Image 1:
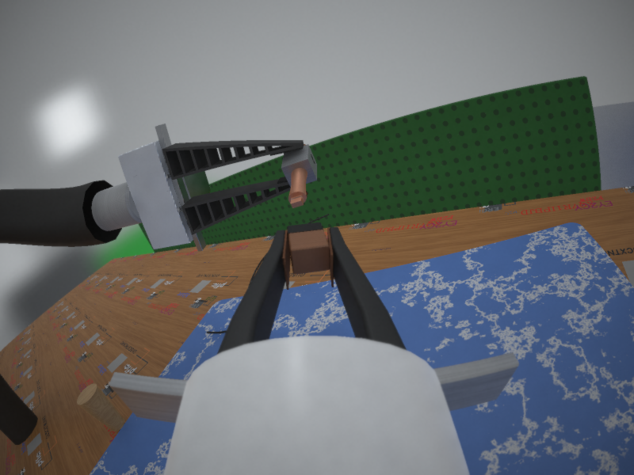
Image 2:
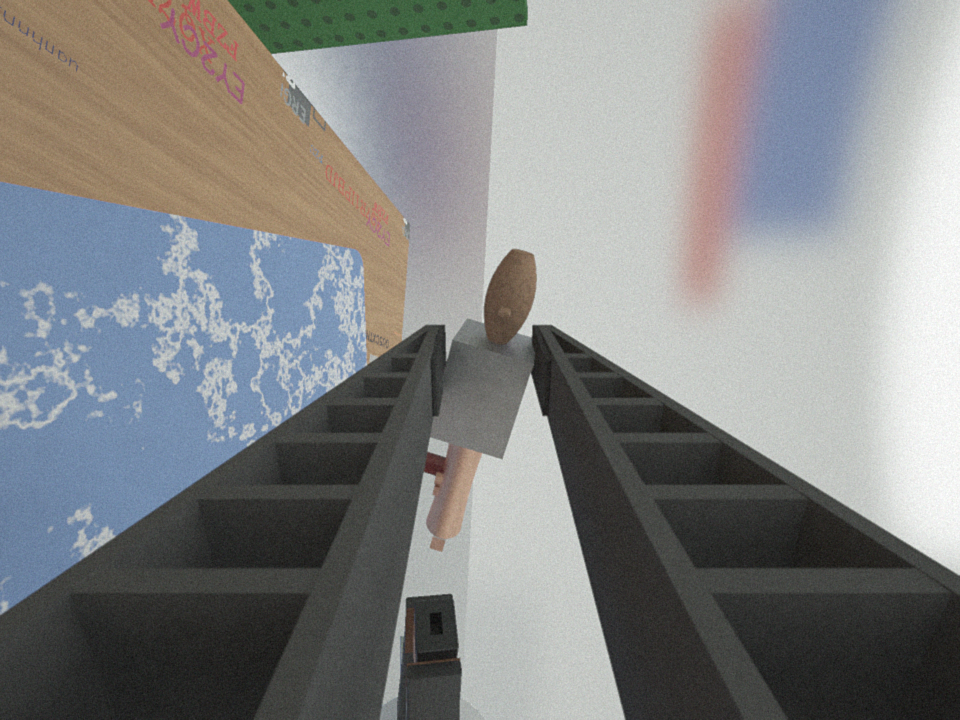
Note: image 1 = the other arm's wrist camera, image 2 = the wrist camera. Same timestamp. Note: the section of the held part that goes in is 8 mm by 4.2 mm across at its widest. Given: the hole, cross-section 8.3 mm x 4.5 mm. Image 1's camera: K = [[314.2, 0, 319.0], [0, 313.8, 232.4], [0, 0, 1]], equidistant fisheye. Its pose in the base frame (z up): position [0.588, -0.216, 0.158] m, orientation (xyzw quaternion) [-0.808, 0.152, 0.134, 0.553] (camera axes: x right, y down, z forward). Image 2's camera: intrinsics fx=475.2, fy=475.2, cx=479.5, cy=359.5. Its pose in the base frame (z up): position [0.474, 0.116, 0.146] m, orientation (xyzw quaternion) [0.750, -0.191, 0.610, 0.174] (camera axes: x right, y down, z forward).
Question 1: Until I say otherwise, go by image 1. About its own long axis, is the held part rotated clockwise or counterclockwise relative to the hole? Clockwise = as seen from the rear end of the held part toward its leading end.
Clockwise

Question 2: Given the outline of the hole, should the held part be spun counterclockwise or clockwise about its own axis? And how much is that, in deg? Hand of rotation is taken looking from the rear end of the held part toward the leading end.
19 deg counterclockwise

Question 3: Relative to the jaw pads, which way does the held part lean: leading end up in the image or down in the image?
Down

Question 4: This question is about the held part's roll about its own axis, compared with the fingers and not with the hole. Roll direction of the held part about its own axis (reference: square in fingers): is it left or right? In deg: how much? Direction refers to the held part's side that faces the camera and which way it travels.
8 deg left

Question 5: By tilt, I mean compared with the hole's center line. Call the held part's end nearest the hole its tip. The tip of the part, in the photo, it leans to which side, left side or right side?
left

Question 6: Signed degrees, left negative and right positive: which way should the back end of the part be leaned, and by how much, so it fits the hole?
-10°

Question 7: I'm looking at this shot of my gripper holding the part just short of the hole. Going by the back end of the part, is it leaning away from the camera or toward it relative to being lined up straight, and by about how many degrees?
Toward the camera, 10°

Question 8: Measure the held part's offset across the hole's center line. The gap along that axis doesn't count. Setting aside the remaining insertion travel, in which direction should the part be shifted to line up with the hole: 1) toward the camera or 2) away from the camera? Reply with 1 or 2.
1

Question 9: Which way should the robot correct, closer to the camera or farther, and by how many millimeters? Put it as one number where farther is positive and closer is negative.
-1.5 mm
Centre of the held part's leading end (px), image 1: x=296, y=204
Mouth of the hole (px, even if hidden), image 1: x=304, y=235
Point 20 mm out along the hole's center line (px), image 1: x=300, y=219
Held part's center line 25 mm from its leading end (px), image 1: x=298, y=185
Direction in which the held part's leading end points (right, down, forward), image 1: [0.01, 0.65, -0.76]
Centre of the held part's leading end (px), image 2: x=438, y=541
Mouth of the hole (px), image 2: x=436, y=623
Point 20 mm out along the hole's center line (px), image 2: x=438, y=591
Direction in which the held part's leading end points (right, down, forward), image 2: [-0.26, 0.90, 0.34]
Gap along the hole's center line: 46.1 mm
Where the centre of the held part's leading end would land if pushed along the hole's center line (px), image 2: x=432, y=623
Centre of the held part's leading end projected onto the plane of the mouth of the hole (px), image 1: x=305, y=237

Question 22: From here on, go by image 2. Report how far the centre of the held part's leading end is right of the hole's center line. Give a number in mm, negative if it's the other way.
-1.5
